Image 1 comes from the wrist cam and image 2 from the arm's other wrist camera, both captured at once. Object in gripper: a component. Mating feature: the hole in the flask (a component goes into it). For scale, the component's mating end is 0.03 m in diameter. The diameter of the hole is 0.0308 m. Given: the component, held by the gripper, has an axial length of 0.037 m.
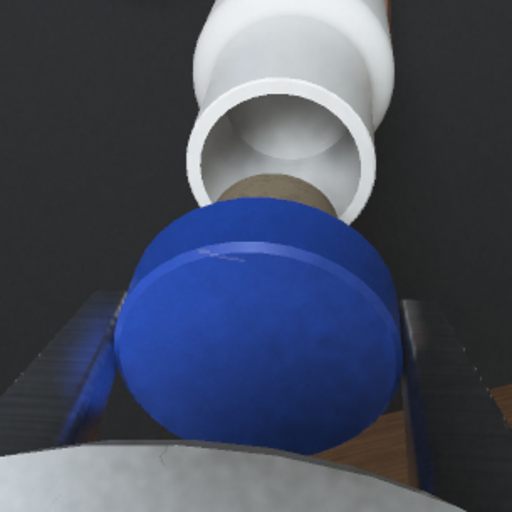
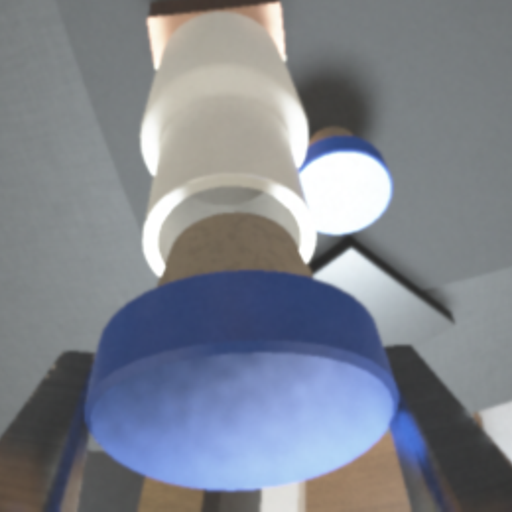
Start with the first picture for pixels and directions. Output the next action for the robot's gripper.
Move the component 6.0 mm to the near side. Then guide it straight in.
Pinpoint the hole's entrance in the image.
(279, 171)
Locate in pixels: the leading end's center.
(274, 232)
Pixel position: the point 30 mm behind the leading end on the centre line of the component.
(260, 337)
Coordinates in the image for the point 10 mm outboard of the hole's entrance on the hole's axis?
(276, 197)
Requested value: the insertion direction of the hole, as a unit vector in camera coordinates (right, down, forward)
[0.09, -0.61, 0.79]
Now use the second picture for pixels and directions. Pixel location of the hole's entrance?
(229, 245)
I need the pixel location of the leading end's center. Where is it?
(234, 263)
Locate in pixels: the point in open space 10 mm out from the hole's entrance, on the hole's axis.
(231, 277)
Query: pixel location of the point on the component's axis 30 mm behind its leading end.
(241, 397)
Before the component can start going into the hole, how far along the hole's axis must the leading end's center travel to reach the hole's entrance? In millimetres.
12.3 mm
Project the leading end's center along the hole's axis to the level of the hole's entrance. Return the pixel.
(231, 223)
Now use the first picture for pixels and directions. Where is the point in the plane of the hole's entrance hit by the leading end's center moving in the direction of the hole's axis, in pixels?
(278, 199)
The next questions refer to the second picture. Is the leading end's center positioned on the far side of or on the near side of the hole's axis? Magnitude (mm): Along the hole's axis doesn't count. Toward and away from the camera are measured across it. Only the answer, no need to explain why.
Near side, 6.0 mm
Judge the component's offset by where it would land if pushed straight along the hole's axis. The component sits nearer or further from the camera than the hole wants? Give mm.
Nearer, 6.0 mm.
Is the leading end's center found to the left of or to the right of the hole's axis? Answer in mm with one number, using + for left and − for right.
-0.7
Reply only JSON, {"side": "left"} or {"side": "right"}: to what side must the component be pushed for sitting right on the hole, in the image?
{"side": "left"}
